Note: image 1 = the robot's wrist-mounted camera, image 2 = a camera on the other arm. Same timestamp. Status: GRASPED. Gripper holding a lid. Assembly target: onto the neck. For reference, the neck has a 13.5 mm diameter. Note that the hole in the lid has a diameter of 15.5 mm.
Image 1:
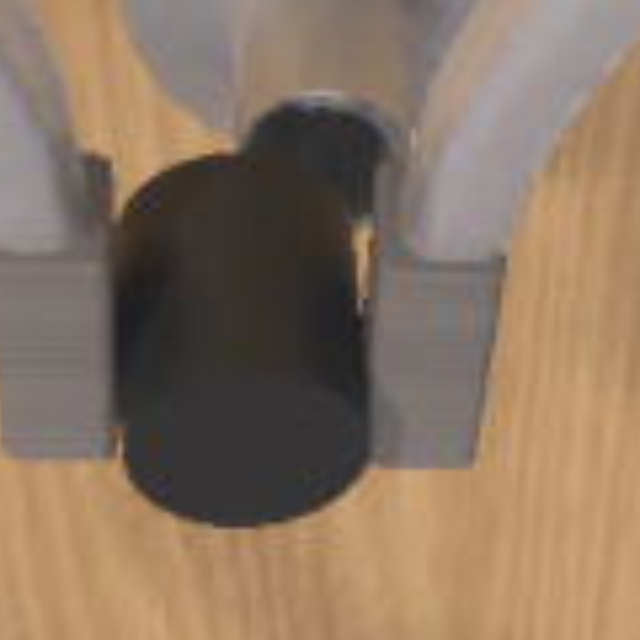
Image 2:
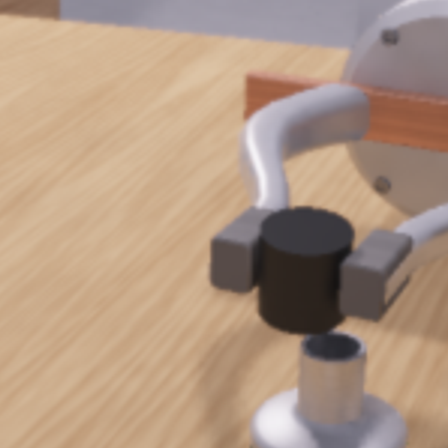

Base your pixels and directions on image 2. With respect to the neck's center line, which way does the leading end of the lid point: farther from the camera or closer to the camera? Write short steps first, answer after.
Leading end at [302, 309]
10 mm back along its center line: [304, 268]
If it were straight, that would be at [304, 265]
The difference has a component of 2.7 px closer to the camera
At about 2.19 px/mm, that's 2.7 / 2.19 = 1.2 mm
Its tail end leans asin(1.2 / 10) = 7° that way, so its leading end points farther from the camera
Answer: Farther
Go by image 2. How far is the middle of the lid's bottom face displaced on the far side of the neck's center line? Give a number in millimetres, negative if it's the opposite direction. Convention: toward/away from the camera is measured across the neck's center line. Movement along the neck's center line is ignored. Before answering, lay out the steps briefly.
Image 2: leading end at [302, 309], neck at [333, 345]
Image 1: leading end at [233, 238], neck at [322, 169]
Let g be the gap along the axis, d the offset away from image 2's camera, and s the offset to the right in image 2
s ≈ -6.5 mm
In image 2 it looks 6.9 mm out along the axis: 0.87 g + 0.49 d + 0.01 s = 6.9
In image 1 it looks 4.5 mm out along the axis: 0.67 g - 0.71 d - 0.21 s = 4.5
Solving: g = 6.9 mm, d = 2.0 mm
Answer: 2.0
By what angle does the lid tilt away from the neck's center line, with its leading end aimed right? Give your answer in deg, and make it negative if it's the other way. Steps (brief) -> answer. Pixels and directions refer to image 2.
Leading end at [302, 309]
10 mm back along its center line: [304, 268]
If it were straight, that would be at [304, 265]
The difference has a component of 0.9 px right
At about 5.1 px/mm, that's 0.9 / 5.1 = 0.2 mm
Its tail end leans asin(0.2 / 10) = 1° that way, so its leading end points left
Answer: -1
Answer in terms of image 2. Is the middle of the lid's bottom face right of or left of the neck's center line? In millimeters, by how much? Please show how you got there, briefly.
Leading end at [302, 309], neck at [333, 345]
Gap along the axis ≈ 6.8 mm
Pushed straight on, it lands at [301, 339]
Its miss has a component of 32.4 px left
Scale that way ≈ 4.97 px/mm
Offset = 32.4 / 4.97 = 6.5 mm
Answer: Left, 6.5 mm
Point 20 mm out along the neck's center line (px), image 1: [325, 374]
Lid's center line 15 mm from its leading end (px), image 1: [244, 410]
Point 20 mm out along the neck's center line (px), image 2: [338, 256]
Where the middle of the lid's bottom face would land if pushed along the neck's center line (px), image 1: [233, 171]
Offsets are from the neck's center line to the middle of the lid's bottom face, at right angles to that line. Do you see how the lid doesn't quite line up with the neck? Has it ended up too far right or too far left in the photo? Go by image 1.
It's ended up too far left.
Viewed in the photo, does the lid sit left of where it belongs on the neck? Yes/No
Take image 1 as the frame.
Yes
